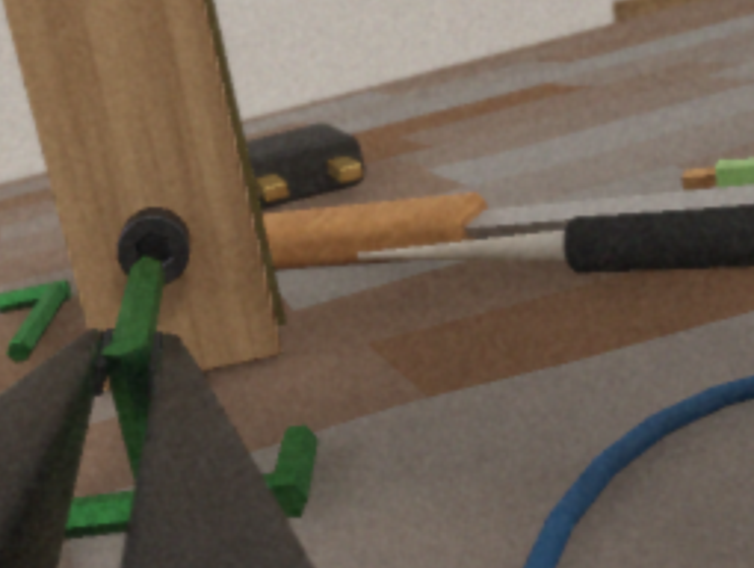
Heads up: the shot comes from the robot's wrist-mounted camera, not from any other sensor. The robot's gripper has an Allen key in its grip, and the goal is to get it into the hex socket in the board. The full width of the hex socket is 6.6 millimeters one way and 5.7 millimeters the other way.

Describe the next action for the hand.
It's lined up and straight, so slide it straight in.
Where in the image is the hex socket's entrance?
(153, 252)
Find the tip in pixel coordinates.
(148, 272)
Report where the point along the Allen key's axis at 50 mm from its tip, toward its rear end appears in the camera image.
(126, 374)
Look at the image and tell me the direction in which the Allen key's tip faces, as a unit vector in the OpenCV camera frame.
[0.07, -0.23, 0.97]
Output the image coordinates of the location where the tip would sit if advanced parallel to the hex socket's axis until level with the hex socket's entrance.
(152, 250)
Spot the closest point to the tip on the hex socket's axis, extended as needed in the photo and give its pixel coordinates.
(148, 273)
